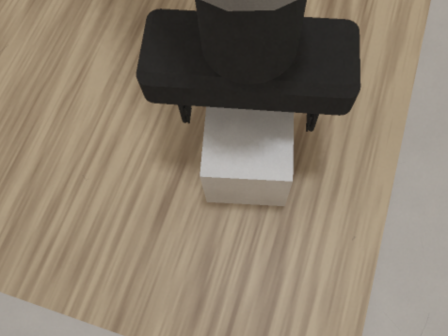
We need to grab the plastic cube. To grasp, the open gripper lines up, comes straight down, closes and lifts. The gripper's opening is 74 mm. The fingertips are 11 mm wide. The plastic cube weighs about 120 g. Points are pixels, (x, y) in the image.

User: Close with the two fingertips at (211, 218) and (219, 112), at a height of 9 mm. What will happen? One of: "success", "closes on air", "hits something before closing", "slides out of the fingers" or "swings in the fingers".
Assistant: success
